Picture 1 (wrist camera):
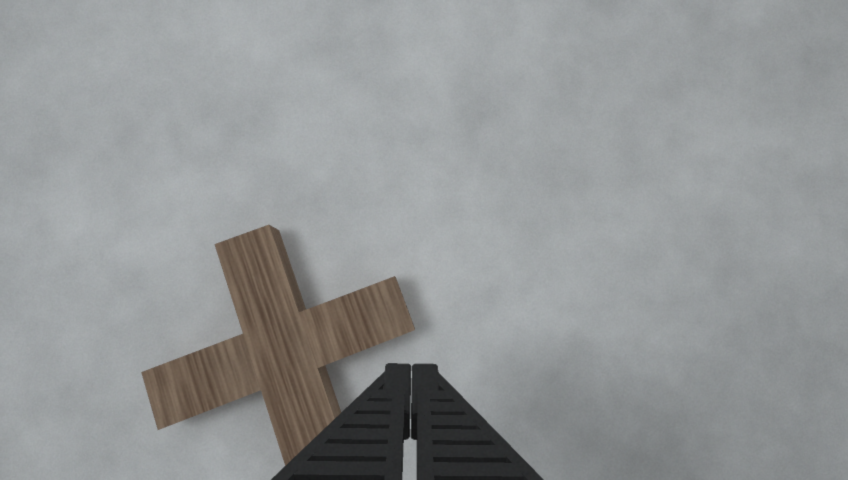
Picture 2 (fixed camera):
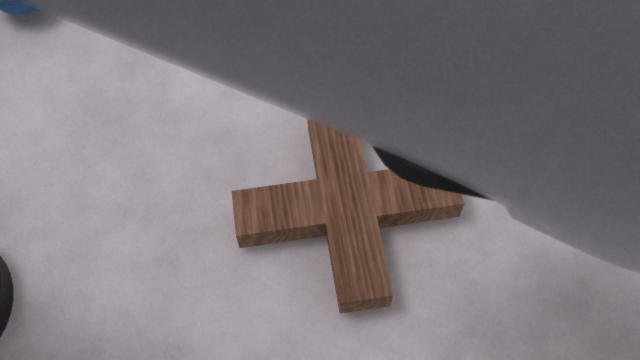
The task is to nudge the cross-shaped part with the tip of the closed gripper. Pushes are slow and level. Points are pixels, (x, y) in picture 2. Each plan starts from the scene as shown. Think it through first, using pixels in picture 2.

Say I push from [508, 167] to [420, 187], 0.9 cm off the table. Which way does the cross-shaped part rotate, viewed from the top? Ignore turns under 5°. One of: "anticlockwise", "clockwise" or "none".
Center of mass: [346, 203]
The line of the push goes through the center of mass.
That leaves almost no lever to turn it.
Answer: none

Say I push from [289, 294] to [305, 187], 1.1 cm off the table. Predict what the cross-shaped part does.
Center of mass: [346, 203]
Looking along the push, its line passes 2.5 cm left of the center of mass.
Pushing on the left turns it clockwise.
Answer: It slides, and turns clockwise by about 25° (seen from above).

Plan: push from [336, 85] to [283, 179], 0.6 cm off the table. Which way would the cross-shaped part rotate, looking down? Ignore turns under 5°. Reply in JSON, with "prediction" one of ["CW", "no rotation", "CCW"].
Center of mass: [346, 203]
Looking along the push, its line passes 4.1 cm right of the center of mass.
Pushing on the right turns it counterclockwise.
Answer: {"prediction": "CCW"}

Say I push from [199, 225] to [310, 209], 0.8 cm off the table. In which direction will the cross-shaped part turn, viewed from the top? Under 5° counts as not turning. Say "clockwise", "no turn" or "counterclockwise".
Center of mass: [346, 203]
The line of the push goes through the center of mass.
That leaves almost no lever to turn it.
Answer: no turn

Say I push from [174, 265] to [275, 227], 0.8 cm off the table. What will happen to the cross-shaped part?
Center of mass: [346, 203]
Looking along the push, its line passes 0.2 cm left of the center of mass.
That leaves almost no lever to turn it.
Answer: It slides along with almost no turn.

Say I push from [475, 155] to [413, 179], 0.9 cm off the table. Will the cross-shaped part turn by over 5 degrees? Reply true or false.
Center of mass: [346, 203]
Looking along the push, its line passes 0.1 cm left of the center of mass.
That leaves almost no lever to turn it.
Answer: false
